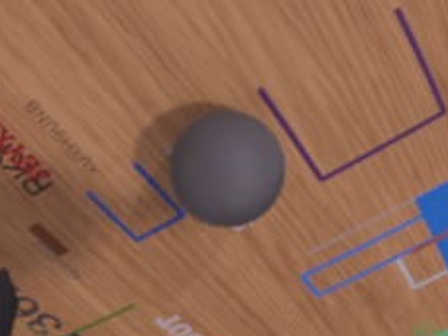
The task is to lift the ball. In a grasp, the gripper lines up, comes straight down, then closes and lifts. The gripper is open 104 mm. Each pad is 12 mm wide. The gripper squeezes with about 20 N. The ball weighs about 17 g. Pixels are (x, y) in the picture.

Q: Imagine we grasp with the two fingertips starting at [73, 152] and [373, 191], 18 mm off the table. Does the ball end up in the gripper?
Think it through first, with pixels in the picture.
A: Way in: clear.
The fingers overlap it by 21 mm from their tips.
Width at the pads: 37 mm
Once gripped, the pads press on it head-on.
Weight: about 17 g
Center of mass: [226, 168], 2 mm horizontally from the middle of where it's gripped
The pads can hold that.
Answer: Yes.
